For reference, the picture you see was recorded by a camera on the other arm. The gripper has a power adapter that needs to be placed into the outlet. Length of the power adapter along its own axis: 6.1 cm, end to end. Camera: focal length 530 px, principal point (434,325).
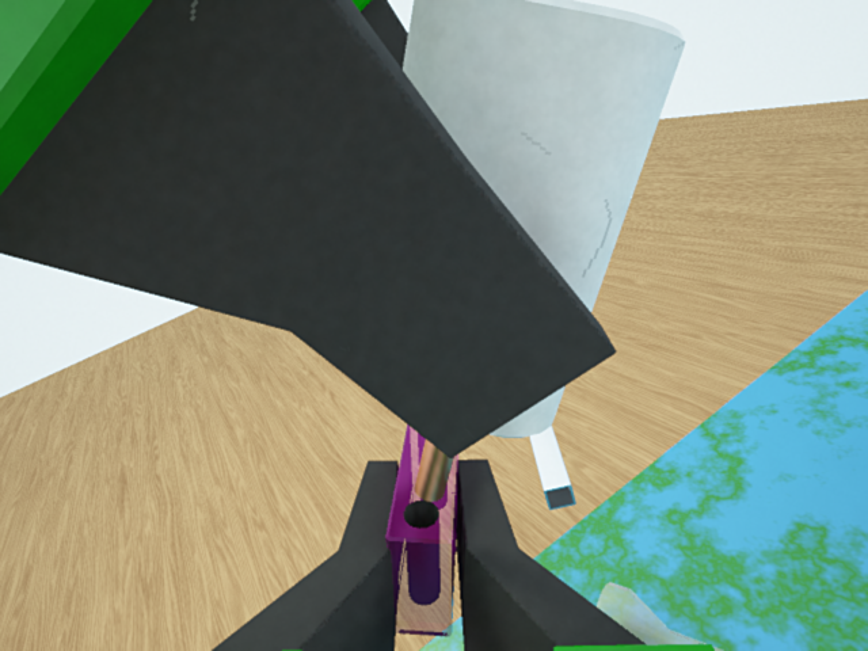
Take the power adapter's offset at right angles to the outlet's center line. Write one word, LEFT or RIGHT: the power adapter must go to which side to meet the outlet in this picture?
LEFT
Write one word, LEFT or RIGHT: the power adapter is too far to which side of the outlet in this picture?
RIGHT
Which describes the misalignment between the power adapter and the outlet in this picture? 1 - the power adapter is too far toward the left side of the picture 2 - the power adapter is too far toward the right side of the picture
2
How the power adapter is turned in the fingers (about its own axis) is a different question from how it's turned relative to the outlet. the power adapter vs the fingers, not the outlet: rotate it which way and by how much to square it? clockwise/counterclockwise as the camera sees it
counterclockwise, 16°
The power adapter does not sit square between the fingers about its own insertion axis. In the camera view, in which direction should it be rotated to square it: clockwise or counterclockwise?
Counterclockwise
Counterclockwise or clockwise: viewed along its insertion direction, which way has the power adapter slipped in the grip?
It has slipped clockwise in the grip.
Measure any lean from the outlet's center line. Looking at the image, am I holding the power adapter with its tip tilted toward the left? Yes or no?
Yes
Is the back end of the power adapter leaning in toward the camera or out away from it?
away
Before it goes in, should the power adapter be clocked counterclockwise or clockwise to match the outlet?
counterclockwise
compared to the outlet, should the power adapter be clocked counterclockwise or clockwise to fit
counterclockwise
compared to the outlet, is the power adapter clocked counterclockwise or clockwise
clockwise
